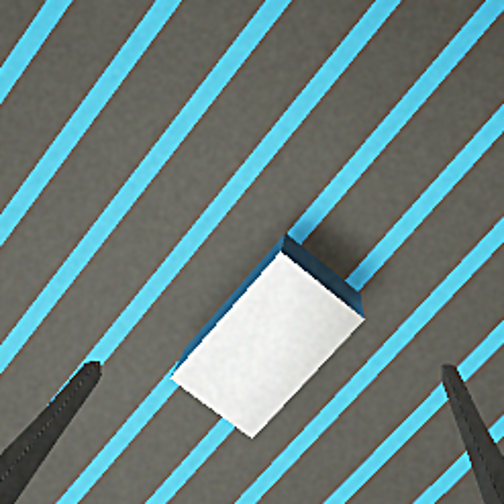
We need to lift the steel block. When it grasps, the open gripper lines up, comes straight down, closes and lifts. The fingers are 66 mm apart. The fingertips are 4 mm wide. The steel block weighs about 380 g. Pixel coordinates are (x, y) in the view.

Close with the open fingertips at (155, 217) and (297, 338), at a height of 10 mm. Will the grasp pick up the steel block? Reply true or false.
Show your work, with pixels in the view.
Way in: a finger hits the steel block at (292, 358).
Answer: false
